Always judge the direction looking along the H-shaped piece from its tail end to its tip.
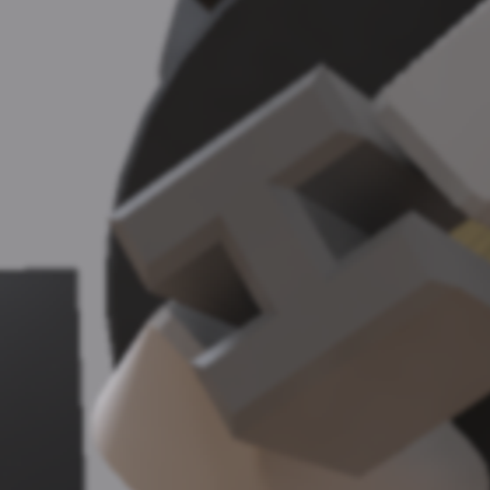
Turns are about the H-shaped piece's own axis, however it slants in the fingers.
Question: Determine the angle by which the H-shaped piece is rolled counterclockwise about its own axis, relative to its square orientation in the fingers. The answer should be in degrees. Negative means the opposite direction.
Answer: 10
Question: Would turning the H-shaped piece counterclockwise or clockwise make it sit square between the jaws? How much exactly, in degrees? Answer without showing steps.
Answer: Clockwise, 10 deg
